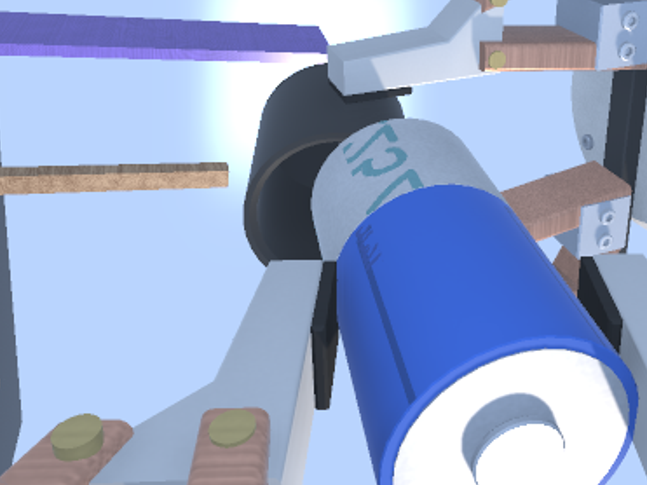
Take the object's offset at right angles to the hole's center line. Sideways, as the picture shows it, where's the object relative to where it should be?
Too far right
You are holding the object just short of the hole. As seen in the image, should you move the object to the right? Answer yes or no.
No
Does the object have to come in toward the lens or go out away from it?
out
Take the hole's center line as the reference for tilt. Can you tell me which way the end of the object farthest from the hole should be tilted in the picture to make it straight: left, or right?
Left
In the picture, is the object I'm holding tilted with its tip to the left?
Yes
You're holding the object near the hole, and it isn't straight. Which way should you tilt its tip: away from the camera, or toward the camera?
away
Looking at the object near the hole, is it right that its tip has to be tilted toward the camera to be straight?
No
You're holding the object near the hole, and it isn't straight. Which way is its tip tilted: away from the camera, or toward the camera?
toward
